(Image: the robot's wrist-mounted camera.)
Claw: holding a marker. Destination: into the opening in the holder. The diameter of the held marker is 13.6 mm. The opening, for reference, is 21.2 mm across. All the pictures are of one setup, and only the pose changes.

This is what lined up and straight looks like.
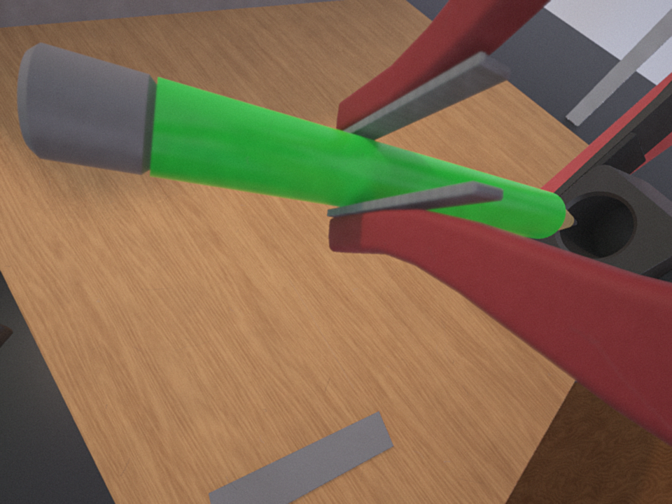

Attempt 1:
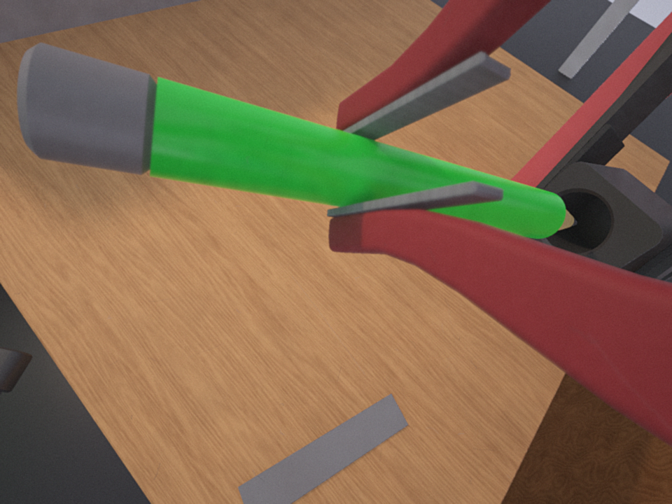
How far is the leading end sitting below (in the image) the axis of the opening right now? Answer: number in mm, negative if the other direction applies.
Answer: 0.0

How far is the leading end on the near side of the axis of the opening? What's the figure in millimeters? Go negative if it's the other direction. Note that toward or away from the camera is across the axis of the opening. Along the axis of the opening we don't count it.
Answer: 5.0

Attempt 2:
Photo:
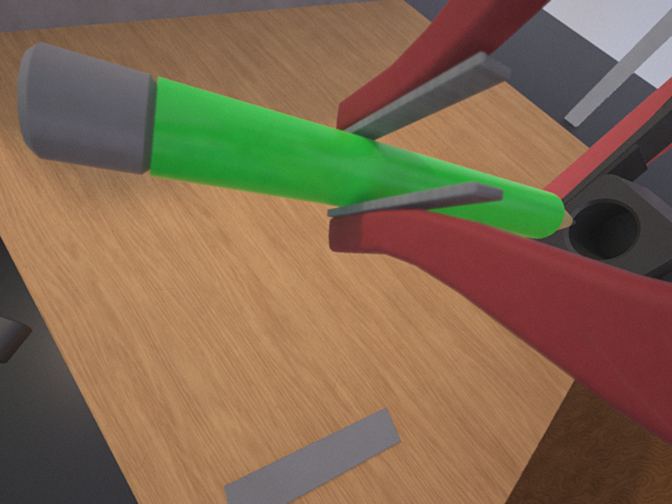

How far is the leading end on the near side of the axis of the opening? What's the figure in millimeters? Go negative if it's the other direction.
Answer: 3.0

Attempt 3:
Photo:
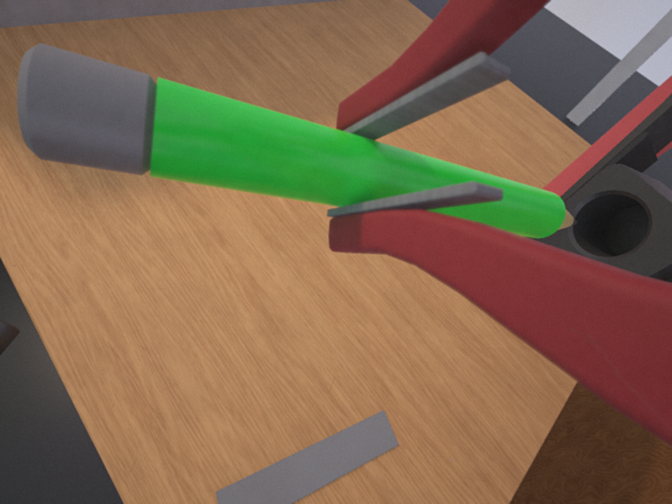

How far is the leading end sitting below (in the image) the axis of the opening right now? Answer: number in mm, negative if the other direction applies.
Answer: 1.4

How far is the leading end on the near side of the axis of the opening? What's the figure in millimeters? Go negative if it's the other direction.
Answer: -1.7
